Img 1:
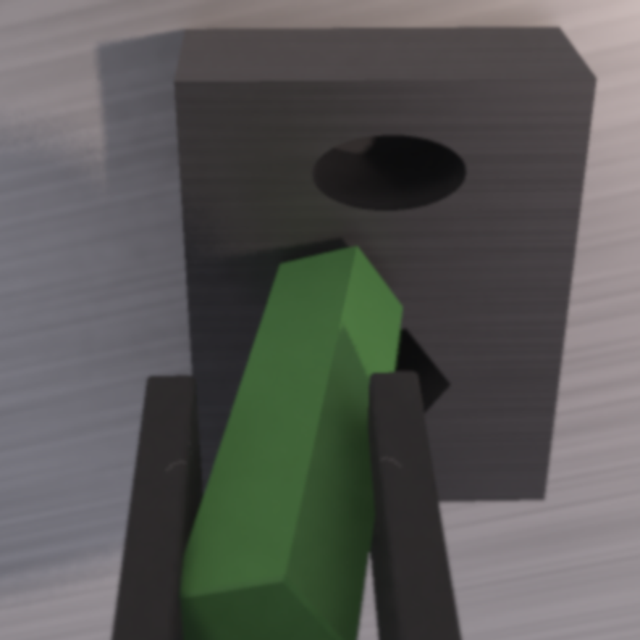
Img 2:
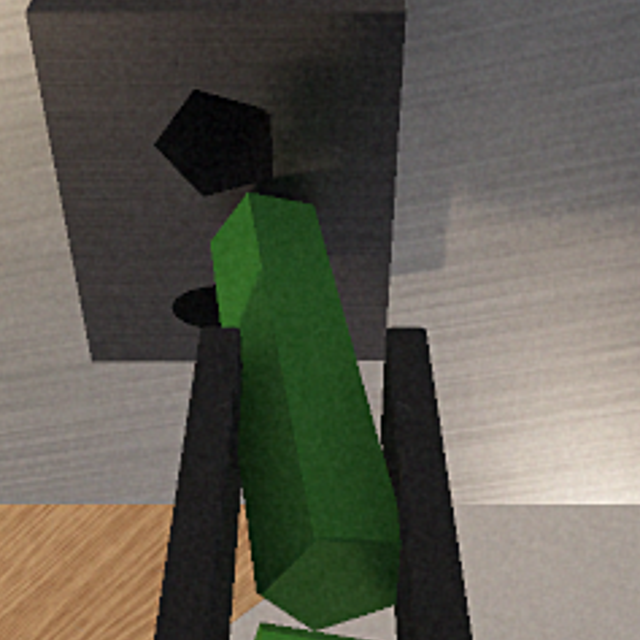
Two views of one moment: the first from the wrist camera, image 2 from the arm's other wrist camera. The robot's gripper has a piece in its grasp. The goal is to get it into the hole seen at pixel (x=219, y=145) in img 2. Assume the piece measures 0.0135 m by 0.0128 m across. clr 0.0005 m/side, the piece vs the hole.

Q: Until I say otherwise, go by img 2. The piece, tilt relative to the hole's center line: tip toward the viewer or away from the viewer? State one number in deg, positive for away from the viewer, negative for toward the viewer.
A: 2

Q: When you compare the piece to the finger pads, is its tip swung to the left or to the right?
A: Left

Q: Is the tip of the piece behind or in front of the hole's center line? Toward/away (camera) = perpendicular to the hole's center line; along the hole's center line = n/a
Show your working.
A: Img 2: tip at [267, 235], hole at [219, 145]
Img 1: tip at [335, 301], hole at [382, 385]
Let g be the gap along the axis, d the offset away from img 2's camera, and s the offset to the right in img 2
s ≈ 6.8 mm
In img 2 it looks 10.0 mm out along the axis: 0.52 g + 0.85 d - 0.05 s = 10.0
In img 1 it looks -9.4 mm out along the axis: 0.53 g - 0.82 d - 0.23 s = -9.4
Solving: g = 2.1 mm, d = 10.9 mm
So: Behind

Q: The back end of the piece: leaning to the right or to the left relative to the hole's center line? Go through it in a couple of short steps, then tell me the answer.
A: Tip at [267, 235]
50 mm back along its center line: [337, 573]
If it were straight, that would be at [247, 583]
The difference has a component of 87.9 px to the right
At about 11.66 px/mm, that's 87.9 / 11.66 = 7.5 mm
Its back end leans asin(7.5 / 50) = 9° that way, so its tip points to the left
So: Right
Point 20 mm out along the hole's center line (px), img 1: [397, 493]
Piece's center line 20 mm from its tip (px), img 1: [311, 405]
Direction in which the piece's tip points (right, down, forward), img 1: [0.12, -0.53, 0.84]
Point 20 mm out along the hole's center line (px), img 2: [205, 247]
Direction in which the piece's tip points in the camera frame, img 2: [-0.15, -0.62, 0.77]
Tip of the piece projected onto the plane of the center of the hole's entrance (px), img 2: [267, 226]
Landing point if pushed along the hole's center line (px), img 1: [334, 292]
